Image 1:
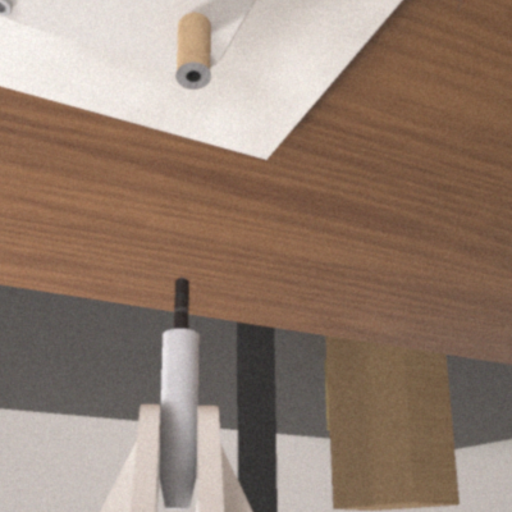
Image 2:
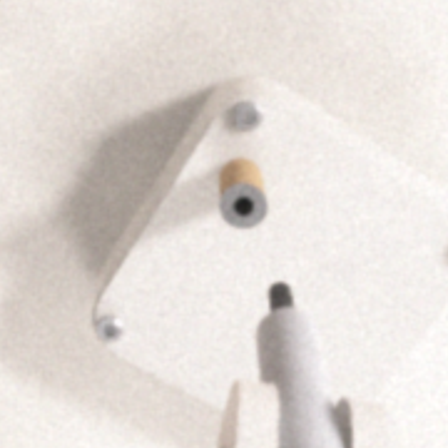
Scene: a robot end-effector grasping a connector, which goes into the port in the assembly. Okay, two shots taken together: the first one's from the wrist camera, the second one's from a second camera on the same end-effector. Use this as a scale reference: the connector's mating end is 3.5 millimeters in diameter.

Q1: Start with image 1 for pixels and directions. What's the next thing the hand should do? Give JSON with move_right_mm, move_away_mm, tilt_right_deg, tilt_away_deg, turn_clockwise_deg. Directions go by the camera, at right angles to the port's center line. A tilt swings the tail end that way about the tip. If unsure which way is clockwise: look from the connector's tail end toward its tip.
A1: {"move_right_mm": 1.7, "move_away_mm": -7.0, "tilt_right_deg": 0, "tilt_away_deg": 0, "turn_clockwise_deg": 0}
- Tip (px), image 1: (182, 279)
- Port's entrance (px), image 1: (193, 76)
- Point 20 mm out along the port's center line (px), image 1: (192, 146)
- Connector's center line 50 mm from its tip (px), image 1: (177, 491)
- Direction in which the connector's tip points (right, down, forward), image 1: [0.02, -0.97, 0.24]
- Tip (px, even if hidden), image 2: (279, 291)
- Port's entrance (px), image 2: (243, 206)
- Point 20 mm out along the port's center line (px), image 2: (248, 248)
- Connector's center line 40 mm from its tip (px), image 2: (303, 442)
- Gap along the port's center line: 51.4 mm
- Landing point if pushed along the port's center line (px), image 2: (260, 171)
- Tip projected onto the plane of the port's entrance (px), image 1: (186, 96)
